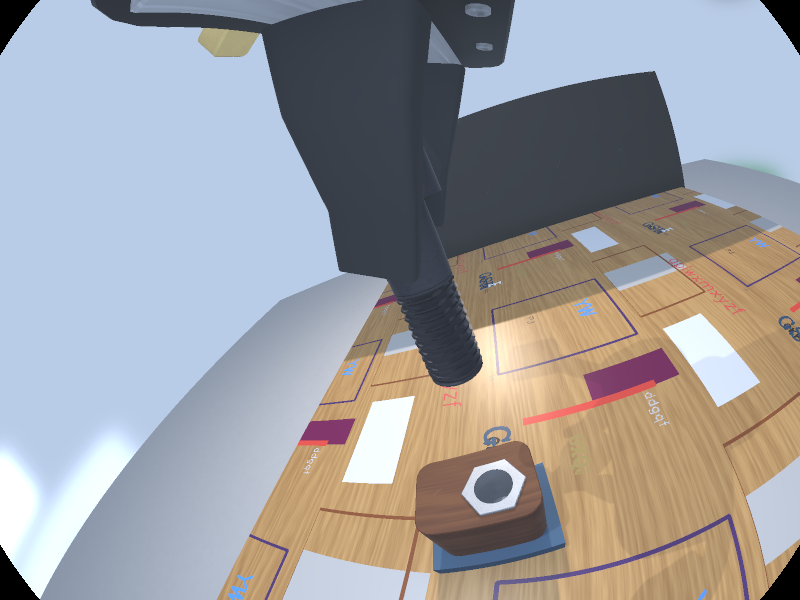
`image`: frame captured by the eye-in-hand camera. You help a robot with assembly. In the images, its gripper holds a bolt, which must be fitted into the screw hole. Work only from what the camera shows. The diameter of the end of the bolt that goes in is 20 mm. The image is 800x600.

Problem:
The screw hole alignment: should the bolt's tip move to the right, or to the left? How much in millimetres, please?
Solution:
left, 6 mm
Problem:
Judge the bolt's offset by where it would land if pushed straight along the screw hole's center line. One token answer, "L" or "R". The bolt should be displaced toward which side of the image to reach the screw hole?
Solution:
L
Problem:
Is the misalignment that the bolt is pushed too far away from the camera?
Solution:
Yes
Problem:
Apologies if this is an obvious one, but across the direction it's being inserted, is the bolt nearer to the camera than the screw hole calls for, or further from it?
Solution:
further
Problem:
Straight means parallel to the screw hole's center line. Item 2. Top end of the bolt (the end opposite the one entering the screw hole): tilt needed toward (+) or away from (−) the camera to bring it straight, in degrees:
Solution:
4°
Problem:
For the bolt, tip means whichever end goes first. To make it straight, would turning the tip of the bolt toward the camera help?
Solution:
No
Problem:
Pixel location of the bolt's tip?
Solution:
(457, 369)
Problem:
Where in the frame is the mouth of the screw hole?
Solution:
(493, 485)
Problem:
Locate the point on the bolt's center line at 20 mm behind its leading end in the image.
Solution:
(438, 322)
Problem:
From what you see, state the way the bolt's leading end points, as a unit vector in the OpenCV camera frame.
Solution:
[0.38, 0.87, 0.30]
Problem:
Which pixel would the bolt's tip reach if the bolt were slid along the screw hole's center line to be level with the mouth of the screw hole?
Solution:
(501, 475)
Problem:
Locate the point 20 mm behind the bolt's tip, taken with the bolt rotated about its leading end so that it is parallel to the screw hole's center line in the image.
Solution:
(437, 325)
